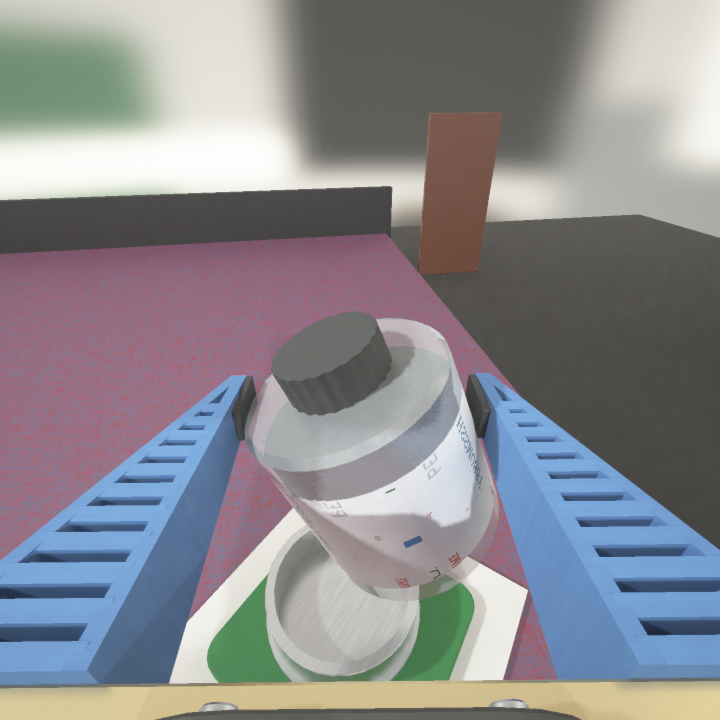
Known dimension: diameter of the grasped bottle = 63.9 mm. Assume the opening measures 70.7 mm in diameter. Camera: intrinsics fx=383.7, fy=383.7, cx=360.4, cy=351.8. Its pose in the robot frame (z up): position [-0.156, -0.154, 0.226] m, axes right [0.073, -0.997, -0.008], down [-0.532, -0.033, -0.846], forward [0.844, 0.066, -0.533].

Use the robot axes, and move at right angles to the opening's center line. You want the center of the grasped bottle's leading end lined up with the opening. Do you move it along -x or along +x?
+x
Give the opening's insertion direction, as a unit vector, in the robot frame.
[0.00, 0.00, -1.00]
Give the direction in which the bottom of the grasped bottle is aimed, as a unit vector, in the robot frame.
[0.02, -0.36, -0.93]
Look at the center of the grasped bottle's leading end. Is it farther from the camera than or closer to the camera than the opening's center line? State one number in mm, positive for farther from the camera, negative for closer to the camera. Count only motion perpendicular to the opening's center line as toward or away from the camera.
-15.3
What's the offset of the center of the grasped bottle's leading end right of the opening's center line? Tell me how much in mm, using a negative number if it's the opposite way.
29.9
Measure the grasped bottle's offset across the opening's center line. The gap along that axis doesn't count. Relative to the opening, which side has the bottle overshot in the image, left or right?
Right
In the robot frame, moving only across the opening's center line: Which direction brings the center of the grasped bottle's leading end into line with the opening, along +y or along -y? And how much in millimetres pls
+y, 30.5 mm
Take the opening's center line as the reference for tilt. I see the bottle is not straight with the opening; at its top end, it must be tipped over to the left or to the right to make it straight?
It must be tipped to the right.
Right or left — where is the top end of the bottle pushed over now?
It is pushed over to the left.
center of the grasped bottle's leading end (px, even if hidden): (411, 510)
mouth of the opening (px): (342, 581)
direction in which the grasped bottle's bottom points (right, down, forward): [0.37, 0.79, 0.49]
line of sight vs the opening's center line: 27°
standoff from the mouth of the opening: 81.9 mm
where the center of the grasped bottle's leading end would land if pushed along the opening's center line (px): (400, 615)
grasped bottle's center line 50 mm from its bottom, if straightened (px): (421, 409)
